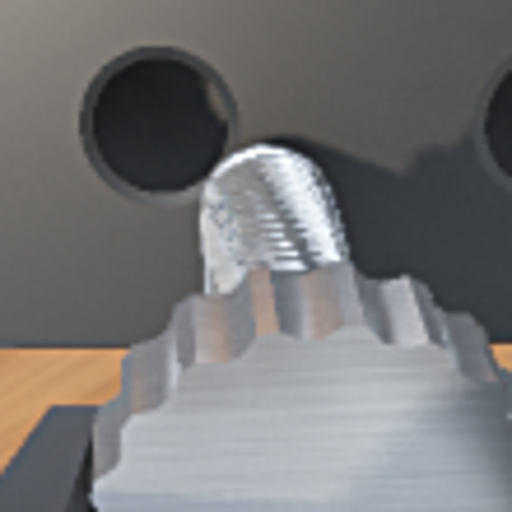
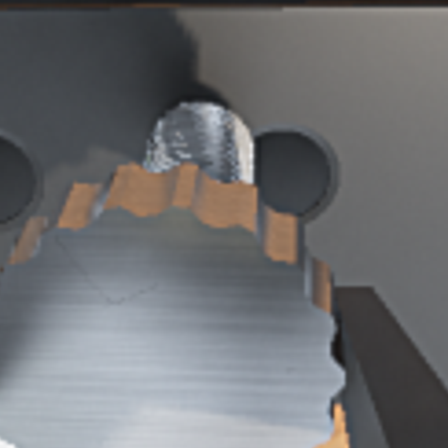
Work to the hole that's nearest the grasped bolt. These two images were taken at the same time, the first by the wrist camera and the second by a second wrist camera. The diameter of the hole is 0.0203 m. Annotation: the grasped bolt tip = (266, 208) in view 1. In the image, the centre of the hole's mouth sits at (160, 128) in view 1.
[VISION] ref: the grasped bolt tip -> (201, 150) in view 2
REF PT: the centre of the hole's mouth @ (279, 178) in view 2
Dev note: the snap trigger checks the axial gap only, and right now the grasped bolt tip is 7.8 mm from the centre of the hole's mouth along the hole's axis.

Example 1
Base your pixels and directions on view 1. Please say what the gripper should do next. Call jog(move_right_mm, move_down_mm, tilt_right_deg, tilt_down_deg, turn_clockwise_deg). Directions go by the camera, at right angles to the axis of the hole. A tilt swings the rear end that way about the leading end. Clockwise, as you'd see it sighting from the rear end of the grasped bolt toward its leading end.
jog(-15.9, -10.0, -5, -7, 0)

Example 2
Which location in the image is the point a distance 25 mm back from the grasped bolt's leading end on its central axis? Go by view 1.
(279, 280)

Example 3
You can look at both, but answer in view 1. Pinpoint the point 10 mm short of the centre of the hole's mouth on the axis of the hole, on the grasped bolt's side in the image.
(153, 144)

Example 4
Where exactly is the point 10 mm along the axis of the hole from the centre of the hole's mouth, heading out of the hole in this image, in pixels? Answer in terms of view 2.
(283, 202)

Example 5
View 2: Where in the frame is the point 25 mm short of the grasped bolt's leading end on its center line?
(191, 199)

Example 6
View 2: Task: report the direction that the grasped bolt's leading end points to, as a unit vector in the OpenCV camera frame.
[0.09, -0.49, 0.87]

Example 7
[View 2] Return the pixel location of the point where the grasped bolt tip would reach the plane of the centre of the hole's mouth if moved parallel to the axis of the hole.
(200, 132)

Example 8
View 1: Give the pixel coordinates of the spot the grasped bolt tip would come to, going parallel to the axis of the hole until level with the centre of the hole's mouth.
(268, 194)

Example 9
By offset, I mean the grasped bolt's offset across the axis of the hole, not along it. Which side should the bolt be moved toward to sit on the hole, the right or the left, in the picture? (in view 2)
right

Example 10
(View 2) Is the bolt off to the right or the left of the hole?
It's off to the left.

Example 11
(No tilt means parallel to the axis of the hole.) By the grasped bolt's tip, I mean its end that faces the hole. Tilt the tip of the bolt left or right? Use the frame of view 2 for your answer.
Left
